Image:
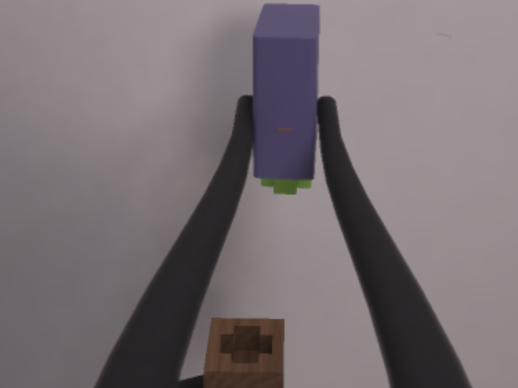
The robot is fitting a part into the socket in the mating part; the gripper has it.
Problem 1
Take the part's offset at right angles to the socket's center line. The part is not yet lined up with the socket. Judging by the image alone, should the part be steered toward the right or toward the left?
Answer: Toward the left
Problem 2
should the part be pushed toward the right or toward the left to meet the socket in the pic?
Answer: toward the left
